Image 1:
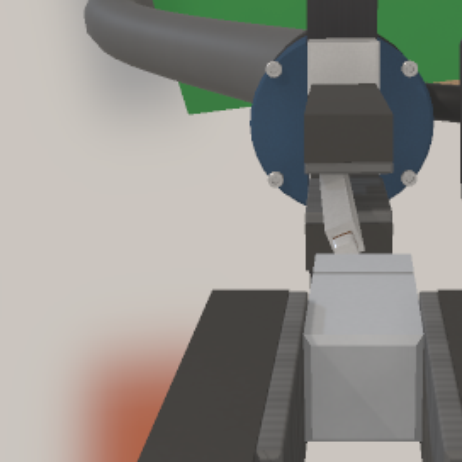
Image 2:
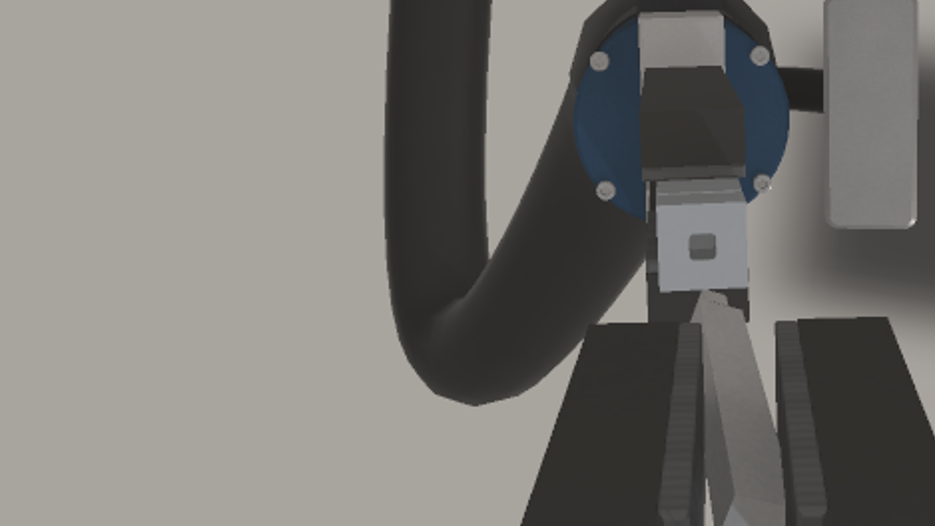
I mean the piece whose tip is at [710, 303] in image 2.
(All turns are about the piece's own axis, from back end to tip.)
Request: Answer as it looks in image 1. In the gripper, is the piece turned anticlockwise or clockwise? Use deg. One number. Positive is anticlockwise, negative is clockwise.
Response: 21
